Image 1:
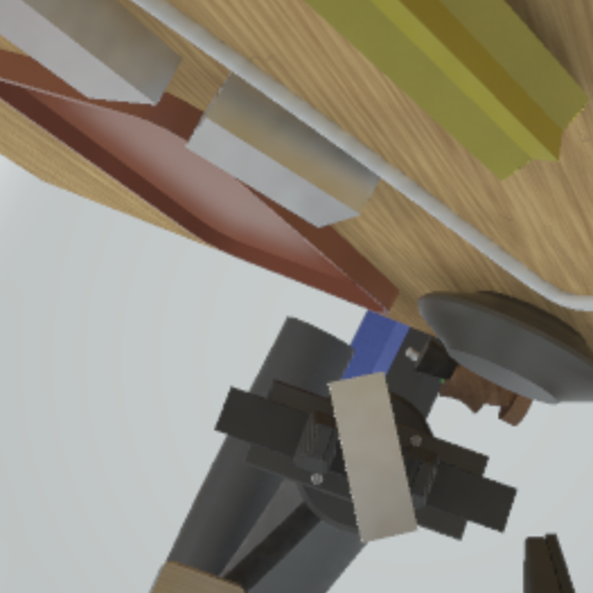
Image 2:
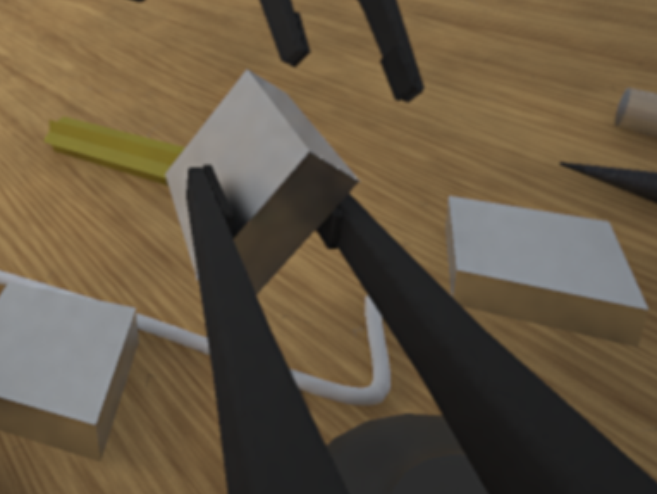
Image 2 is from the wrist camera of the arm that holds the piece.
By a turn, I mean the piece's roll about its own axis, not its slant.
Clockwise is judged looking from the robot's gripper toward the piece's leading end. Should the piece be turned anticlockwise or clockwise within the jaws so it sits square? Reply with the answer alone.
anticlockwise
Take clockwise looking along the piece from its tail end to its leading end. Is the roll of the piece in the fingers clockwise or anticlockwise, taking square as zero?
clockwise
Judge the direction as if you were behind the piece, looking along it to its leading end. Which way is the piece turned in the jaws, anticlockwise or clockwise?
clockwise
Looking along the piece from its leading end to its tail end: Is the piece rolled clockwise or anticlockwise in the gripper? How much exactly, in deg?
anticlockwise, 32°
